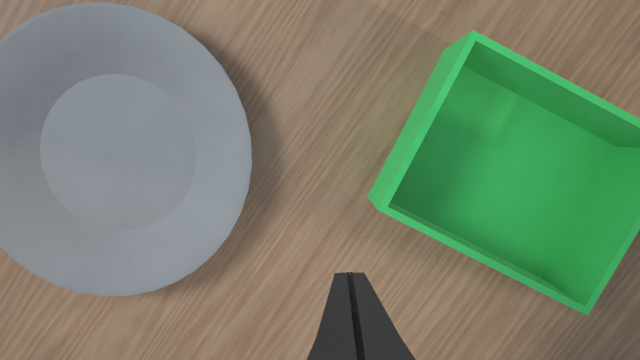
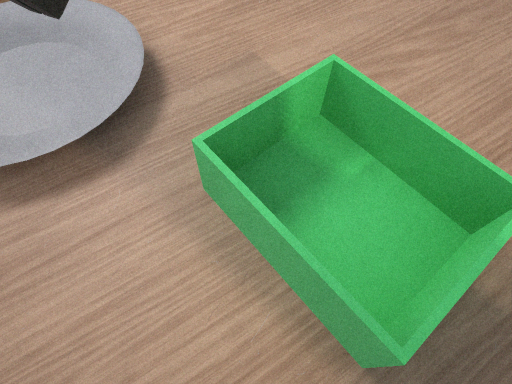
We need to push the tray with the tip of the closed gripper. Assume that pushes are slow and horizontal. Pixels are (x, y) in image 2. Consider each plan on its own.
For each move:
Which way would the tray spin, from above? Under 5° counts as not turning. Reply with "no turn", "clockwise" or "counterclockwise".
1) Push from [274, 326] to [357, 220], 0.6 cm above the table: counterclockwise
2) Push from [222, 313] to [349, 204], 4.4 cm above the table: counterclockwise
